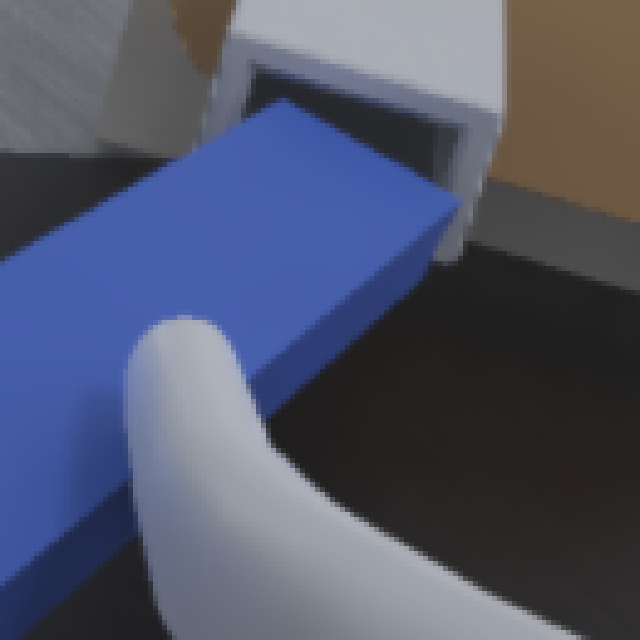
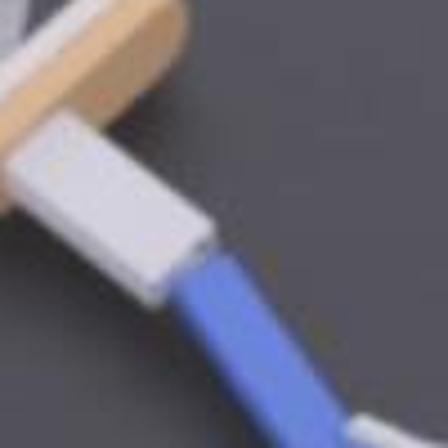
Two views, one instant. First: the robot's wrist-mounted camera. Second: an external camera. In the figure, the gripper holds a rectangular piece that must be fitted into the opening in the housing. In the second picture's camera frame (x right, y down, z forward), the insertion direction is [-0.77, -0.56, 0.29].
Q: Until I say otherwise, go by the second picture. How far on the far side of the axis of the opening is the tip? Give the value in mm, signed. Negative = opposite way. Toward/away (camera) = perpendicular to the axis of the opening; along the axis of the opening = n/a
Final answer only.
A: 2
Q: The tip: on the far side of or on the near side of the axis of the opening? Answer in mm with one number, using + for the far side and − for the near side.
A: 2
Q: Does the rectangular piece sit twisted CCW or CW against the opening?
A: It sits twisted 7.9° CW.
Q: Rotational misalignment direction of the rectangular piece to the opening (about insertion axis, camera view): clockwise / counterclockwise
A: clockwise
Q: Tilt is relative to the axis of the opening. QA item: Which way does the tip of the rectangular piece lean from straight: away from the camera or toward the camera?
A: The tip leans 7.3° away from the camera.
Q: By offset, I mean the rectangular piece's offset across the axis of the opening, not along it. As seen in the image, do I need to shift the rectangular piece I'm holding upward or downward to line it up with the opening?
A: downward
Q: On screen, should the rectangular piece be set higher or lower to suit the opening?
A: lower
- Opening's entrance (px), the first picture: x=341, y=149
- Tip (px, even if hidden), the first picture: x=353, y=187
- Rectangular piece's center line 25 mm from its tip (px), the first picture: x=232, y=274
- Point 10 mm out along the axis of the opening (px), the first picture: x=334, y=196
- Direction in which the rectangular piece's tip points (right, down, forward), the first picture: [0.45, -0.18, 0.88]
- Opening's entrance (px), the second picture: x=184, y=267
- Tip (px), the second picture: x=197, y=272
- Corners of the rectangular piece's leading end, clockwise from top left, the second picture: x=172, y=277, x=223, y=254, x=221, y=267, x=171, y=291
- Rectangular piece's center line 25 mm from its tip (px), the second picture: x=253, y=351
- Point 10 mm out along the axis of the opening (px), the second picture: x=216, y=292
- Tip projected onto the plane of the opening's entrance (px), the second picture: x=189, y=266
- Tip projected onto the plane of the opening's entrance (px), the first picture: x=355, y=175
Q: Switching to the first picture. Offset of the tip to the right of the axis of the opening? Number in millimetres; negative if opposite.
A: 1
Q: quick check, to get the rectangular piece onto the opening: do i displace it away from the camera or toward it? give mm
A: toward the camera, 2 mm
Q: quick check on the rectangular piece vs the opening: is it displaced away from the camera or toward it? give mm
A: away from the camera, 2 mm
